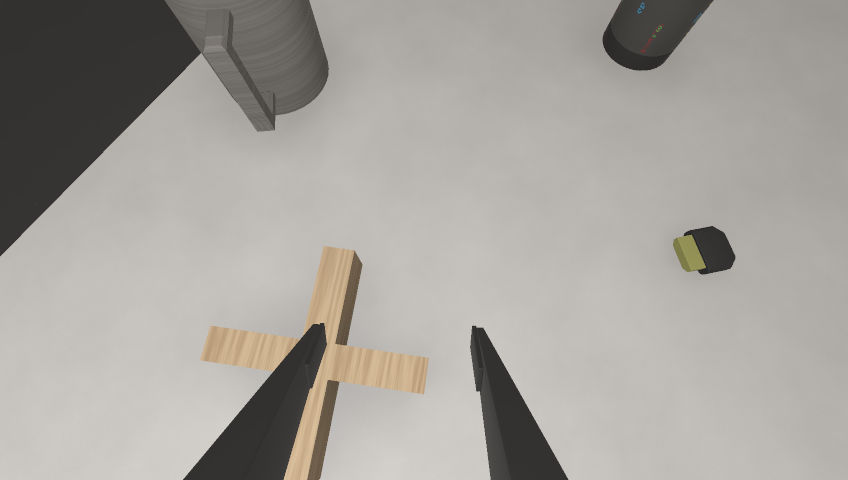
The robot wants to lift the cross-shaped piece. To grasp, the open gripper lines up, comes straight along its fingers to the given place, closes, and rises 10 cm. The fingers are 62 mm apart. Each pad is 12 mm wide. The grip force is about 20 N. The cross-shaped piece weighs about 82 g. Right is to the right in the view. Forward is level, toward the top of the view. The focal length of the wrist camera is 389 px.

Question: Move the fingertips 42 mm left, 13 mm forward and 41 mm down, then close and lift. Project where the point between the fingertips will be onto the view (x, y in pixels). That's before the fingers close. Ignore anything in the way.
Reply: (325, 315)

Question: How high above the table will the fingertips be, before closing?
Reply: 38 mm

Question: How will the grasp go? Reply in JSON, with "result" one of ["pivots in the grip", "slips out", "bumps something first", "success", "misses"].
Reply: {"result": "misses"}

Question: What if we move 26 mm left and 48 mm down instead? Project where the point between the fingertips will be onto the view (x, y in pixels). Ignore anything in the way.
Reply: (356, 342)

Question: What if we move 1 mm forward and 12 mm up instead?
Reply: (396, 329)
